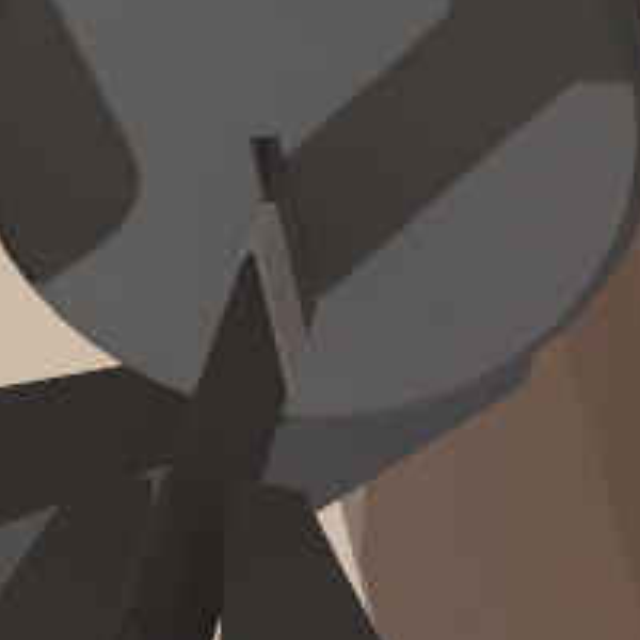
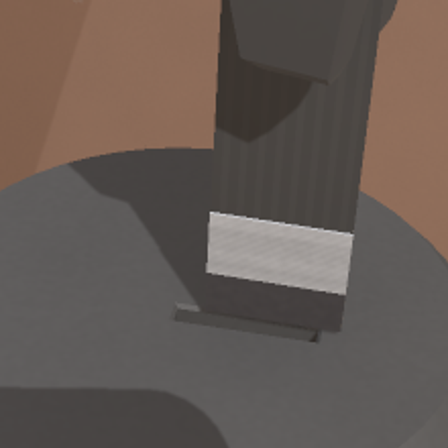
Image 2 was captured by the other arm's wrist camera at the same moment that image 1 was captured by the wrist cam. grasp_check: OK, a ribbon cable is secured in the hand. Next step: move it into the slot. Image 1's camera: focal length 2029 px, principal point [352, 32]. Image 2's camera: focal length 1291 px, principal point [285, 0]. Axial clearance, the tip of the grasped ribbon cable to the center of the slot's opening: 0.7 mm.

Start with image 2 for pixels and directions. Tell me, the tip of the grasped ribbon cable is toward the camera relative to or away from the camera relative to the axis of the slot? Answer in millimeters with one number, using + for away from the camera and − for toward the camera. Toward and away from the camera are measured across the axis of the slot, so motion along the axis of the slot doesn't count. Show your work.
Image 2: tip at [273, 315], slot at [246, 322]
Image 1: tip at [294, 240], slot at [282, 211]
Let g be the gap along the axis, d the offset away from image 2's camera, and s the offset to the right in image 2
s ≈ 2.1 mm
In image 2 it looks 0.7 mm out along the axis: 0.77 g + 0.63 d - 0.01 s = 0.7
In image 1 it looks 1.2 mm across the axis (right is positive): 0.91 d + 0.42 s = 1.2
Solving: g = 0.7 mm, d = 0.3 mm
So: 0.3
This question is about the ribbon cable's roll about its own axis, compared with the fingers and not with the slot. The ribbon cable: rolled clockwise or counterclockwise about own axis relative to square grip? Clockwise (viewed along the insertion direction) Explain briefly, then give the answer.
Across its tip, its midline runs from [206, 304] to [341, 327]
Square in the fingers, that would run from [211, 293] to [337, 339]
So it's rolled about 15° counterclockwise
So: Counterclockwise
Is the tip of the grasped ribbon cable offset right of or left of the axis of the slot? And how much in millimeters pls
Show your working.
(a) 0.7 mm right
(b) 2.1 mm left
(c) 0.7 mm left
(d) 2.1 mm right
Tip at [273, 315], slot at [246, 322]
Gap along the axis ≈ 0.7 mm
Pushed straight in, it lands at [272, 322]
Its miss has a component of 26.4 px right
Scale that way ≈ 12.57 px/mm
Offset = 26.4 / 12.57 = 2.1 mm
So: d
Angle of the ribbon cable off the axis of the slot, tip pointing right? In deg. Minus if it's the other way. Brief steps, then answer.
Tip at [273, 315]
20 mm back along its center line: [291, 113]
If it were straight, that would be at [294, 97]
The difference has a component of 1.8 px left
At about 13.86 px/mm, that's 1.8 / 13.86 = 0.1 mm
Its back end leans asin(0.1 / 20) = 0° that way
So: 0
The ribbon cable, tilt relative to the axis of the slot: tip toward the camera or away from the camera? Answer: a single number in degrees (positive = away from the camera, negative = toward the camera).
6
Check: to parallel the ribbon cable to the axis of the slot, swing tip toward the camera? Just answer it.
Yes
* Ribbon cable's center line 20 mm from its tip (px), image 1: [235, 420]
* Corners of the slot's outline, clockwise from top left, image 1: [253, 140], [277, 137], [310, 279], [287, 282]
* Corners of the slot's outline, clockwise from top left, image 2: [177, 305], [318, 327], [316, 340], [173, 318]
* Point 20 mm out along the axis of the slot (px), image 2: [265, 104]
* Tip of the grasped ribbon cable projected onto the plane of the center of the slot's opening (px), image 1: [295, 235]
